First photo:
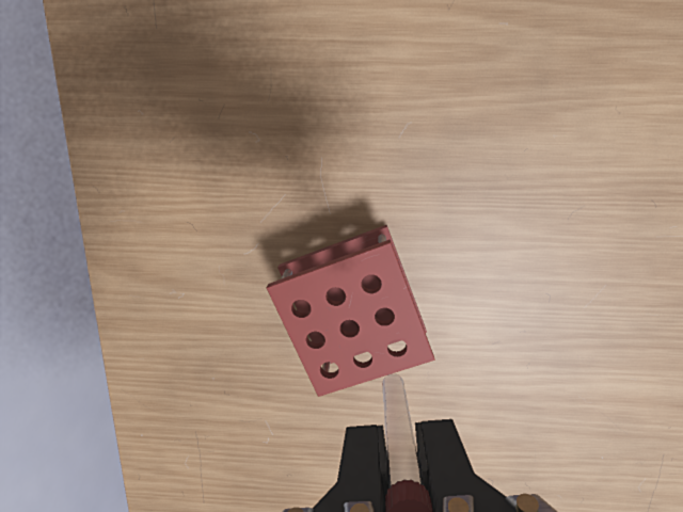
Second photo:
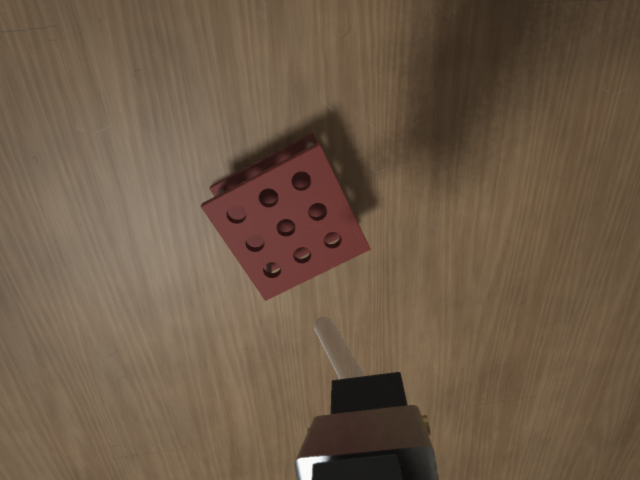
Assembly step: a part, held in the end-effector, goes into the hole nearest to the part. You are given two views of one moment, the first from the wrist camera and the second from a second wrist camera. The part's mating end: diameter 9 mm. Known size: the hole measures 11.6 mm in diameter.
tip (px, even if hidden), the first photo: [393, 383]
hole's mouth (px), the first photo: [384, 316]
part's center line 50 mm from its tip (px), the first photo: [401, 450]
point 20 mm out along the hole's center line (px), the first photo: [386, 333]
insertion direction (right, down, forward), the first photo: [0.05, -0.30, 0.95]
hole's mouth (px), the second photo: [302, 255]
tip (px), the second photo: [322, 324]
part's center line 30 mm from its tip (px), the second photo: [346, 367]
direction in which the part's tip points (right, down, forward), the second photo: [-0.30, -0.37, 0.88]
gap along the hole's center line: 71.5 mm
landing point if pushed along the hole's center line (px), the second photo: [308, 254]
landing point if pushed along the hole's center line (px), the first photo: [384, 310]

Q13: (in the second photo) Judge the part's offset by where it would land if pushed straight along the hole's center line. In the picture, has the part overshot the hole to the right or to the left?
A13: It has overshot to the right.

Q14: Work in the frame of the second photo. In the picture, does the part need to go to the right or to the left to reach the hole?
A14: It needs to go to the left.

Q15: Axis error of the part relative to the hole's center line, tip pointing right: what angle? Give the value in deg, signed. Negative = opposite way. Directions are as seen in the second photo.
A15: -11

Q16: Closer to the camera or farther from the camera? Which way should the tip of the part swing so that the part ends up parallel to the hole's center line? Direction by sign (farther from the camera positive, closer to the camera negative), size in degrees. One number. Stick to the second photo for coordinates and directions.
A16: 0
